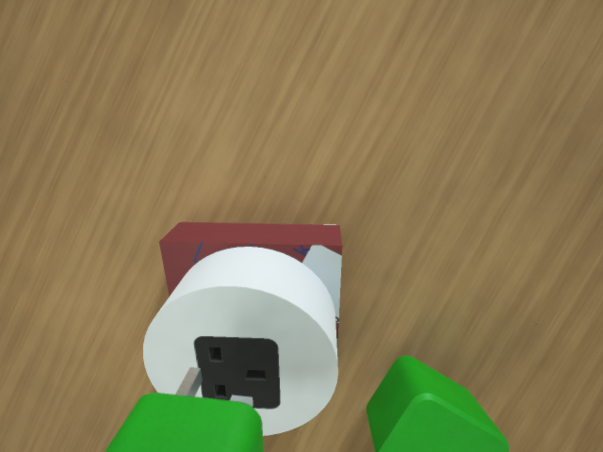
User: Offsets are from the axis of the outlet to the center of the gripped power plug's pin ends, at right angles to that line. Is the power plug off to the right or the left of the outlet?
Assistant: It's off to the left.
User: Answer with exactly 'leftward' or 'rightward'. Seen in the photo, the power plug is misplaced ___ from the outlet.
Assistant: leftward
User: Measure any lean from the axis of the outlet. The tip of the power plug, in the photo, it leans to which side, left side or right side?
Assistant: right
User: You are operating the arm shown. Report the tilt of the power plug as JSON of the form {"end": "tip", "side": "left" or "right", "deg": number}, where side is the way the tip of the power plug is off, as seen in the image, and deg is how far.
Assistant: {"end": "tip", "side": "right", "deg": 3}
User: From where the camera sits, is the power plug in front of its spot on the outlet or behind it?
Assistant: in front
